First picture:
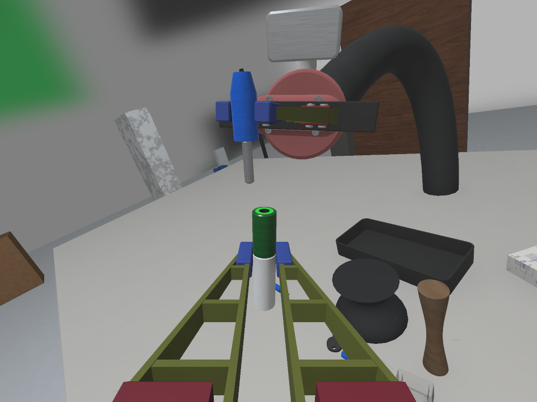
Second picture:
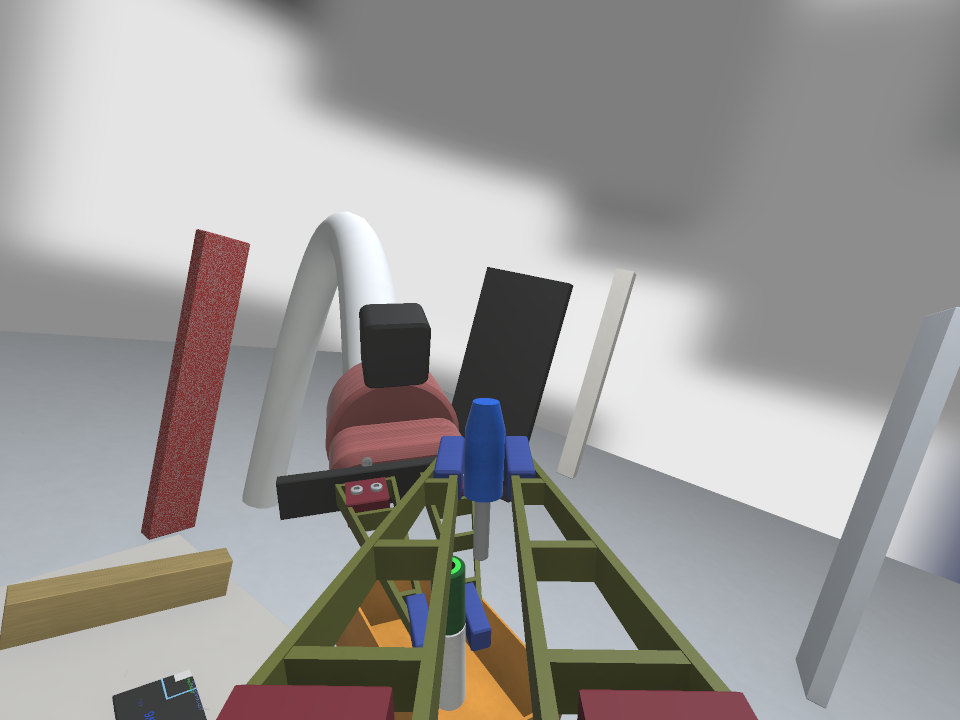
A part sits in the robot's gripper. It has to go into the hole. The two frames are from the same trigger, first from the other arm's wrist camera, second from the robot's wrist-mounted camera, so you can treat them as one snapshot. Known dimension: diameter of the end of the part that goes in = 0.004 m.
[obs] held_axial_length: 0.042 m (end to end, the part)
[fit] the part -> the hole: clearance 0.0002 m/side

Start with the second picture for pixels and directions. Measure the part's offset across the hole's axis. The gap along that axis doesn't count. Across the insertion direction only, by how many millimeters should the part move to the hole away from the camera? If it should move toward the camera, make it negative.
+8.4 mm
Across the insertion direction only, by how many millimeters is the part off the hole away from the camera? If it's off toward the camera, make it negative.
-8.4 mm
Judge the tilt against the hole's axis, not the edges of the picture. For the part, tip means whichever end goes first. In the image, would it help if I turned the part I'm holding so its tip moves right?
Yes
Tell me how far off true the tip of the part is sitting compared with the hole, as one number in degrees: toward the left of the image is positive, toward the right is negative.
1.6°
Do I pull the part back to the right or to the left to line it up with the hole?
left
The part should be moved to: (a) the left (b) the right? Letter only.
a
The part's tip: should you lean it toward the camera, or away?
away
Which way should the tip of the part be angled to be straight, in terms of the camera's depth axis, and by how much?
Away from the camera, 3.5°
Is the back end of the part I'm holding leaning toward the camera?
No.
